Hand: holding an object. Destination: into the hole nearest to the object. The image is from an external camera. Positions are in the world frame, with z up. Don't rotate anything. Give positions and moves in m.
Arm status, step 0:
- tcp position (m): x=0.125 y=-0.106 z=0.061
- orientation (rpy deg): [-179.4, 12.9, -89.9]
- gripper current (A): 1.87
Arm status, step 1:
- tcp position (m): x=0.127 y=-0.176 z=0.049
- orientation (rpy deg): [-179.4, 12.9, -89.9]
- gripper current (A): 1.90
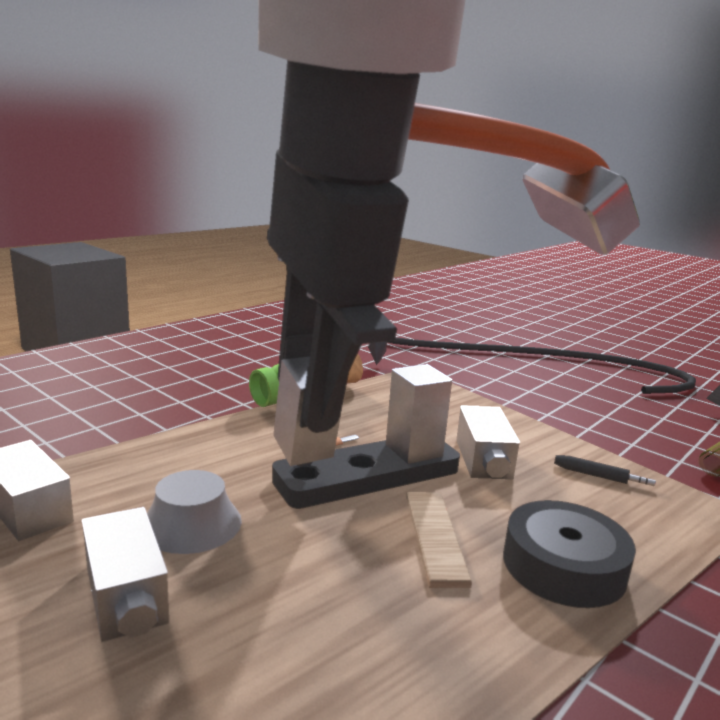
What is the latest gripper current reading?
1.90 A
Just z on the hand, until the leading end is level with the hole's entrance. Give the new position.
x=0.127 y=-0.176 z=0.041
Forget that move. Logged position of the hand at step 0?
x=0.125 y=-0.106 z=0.061
